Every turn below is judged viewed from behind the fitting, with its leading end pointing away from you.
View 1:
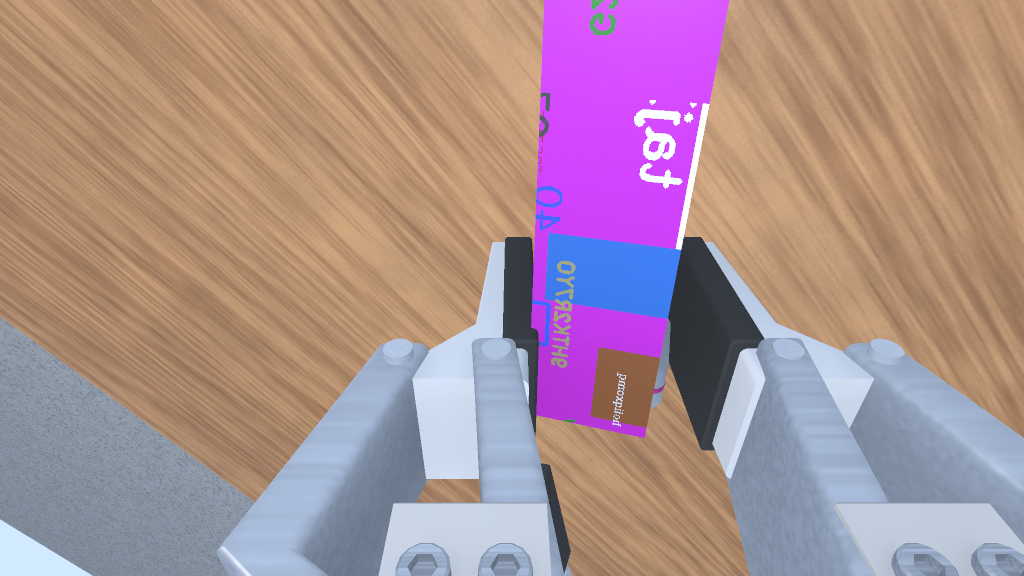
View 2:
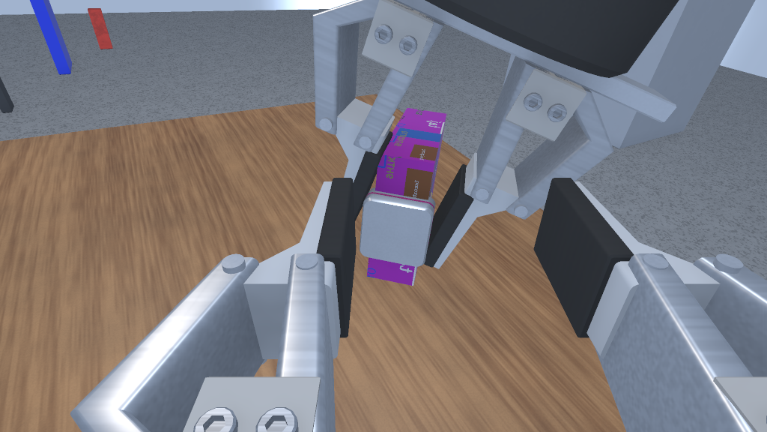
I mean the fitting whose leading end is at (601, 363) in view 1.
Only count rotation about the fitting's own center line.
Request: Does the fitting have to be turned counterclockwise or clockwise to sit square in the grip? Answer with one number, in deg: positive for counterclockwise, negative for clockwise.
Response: +16
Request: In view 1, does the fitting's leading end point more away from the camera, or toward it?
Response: Away
